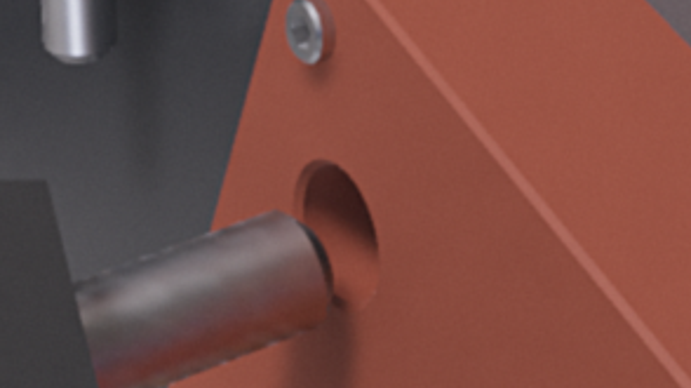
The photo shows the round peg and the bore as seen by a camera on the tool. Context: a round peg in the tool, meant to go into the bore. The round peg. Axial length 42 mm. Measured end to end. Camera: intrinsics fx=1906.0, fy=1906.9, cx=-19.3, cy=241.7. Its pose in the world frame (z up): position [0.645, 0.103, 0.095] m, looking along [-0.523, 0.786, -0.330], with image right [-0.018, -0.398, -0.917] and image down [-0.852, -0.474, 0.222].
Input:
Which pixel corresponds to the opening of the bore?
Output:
(334, 235)

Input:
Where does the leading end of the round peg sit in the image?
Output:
(311, 262)

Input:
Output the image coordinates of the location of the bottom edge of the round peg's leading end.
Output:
(325, 300)

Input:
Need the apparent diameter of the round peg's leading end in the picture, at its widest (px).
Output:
82 px

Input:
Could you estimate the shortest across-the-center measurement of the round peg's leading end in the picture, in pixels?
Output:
35 px

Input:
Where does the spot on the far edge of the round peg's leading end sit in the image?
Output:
(295, 266)

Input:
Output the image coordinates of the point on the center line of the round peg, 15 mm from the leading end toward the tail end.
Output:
(107, 338)

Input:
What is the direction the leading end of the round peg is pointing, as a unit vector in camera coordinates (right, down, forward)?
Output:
[0.91, -0.32, 0.27]

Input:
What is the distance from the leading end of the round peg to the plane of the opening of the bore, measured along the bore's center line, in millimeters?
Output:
1 mm

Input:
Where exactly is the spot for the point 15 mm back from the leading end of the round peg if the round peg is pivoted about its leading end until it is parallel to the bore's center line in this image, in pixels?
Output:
(106, 316)

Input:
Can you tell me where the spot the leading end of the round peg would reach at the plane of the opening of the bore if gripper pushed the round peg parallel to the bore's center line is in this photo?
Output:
(330, 257)

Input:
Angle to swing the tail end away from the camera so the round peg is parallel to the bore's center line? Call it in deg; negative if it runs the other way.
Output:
-3.8

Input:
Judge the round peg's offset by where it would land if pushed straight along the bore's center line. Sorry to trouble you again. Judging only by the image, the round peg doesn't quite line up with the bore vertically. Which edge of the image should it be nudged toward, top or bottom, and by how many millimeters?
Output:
Top, 1 mm

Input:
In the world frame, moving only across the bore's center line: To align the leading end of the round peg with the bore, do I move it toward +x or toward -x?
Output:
+x

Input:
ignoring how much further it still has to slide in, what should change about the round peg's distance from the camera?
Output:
make it closer

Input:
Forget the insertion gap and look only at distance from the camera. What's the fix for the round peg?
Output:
Move it toward the camera.

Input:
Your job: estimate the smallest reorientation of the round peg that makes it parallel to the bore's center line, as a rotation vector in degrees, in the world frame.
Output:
[0, 7, 0]

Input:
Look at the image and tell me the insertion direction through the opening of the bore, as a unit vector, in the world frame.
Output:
[0.00, 0.00, -1.00]

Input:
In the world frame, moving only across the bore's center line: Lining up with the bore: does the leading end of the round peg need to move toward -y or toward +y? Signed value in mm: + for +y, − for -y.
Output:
0

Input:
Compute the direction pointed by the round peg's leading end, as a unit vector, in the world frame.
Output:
[0.11, 0.00, -0.99]
